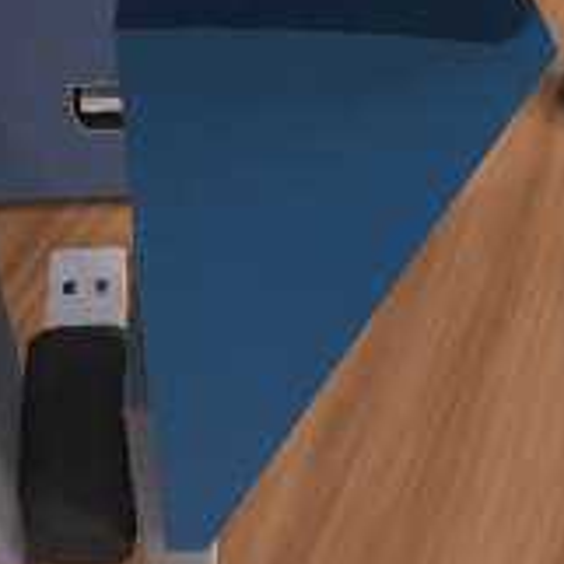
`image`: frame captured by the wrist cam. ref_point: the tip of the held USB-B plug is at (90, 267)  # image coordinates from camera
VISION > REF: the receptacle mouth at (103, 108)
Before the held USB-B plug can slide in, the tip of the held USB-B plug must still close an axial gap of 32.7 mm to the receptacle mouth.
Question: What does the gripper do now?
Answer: Tilt the held USB-B plug's tail end 2 degrees left and 6 degrees toward the camera, pivoting on its leading end. Shift the held USB-B plug 0.5 mm left and 1.2 mm away from the camera. Then slide it straight in.
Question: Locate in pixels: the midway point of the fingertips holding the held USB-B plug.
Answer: (87, 502)
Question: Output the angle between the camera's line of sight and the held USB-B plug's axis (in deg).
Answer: 51 degrees
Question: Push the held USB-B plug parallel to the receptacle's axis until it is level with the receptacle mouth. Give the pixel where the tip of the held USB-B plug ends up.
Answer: (108, 101)
